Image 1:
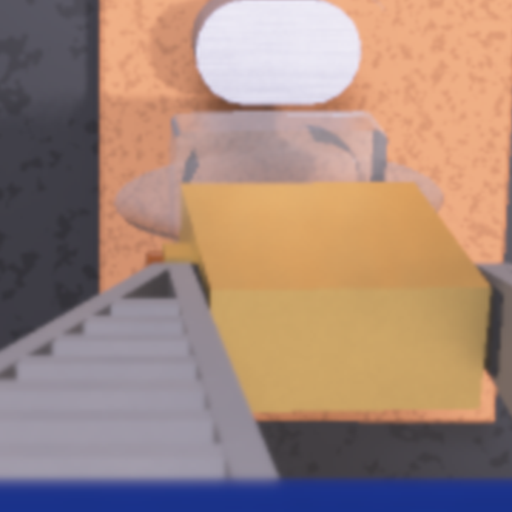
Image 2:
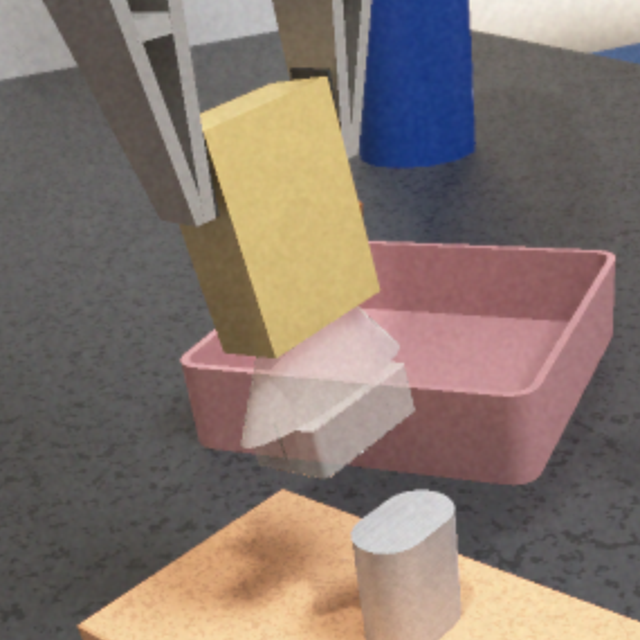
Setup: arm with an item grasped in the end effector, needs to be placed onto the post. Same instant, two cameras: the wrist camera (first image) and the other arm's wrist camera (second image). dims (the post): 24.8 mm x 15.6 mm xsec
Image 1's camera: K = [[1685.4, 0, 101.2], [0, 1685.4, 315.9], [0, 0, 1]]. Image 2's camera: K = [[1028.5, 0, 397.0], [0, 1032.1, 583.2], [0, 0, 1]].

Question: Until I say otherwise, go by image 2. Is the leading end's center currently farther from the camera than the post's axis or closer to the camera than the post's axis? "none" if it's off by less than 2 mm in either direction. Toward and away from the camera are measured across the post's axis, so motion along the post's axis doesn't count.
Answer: farther
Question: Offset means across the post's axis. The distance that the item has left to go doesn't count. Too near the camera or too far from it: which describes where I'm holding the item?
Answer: Too far from it.
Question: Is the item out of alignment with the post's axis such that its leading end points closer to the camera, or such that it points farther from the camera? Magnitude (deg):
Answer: 3° closer
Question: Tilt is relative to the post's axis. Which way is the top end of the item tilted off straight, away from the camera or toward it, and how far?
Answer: Away from the camera, 3 degrees
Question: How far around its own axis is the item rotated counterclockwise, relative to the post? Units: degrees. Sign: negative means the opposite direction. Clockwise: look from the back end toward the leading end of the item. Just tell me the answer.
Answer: 0
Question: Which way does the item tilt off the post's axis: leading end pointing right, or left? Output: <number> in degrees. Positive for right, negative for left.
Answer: 8
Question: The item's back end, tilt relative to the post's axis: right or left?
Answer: left
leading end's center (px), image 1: (269, 179)
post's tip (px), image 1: (278, 52)
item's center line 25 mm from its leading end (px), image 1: (294, 234)
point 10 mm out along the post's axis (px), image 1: (283, 58)
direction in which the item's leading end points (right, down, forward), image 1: [-0.04, -0.36, 0.93]
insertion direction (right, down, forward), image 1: [0.02, -0.24, 0.97]
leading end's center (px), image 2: (338, 437)
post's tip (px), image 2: (403, 520)
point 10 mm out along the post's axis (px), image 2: (398, 478)
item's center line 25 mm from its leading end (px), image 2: (304, 324)
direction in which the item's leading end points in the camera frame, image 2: [0.23, 0.80, 0.55]
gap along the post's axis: 13.7 mm
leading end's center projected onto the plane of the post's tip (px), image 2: (346, 493)
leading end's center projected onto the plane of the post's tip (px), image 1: (263, 165)
